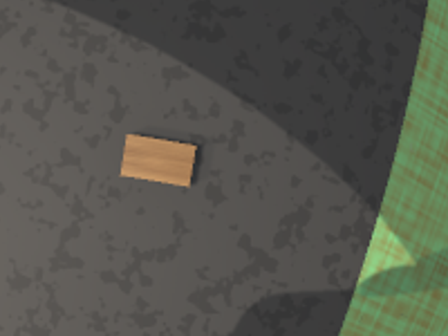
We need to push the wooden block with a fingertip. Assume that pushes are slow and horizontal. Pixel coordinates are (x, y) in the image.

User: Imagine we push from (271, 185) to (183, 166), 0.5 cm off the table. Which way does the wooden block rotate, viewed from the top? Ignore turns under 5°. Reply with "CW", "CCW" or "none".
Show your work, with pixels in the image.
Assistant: In the image, it goes mostly left.
The center of mass is at (157, 160).
The push's line passes through the center of mass.
Pushing left, through the center of mass, slides it with almost no turn.
Answer: none
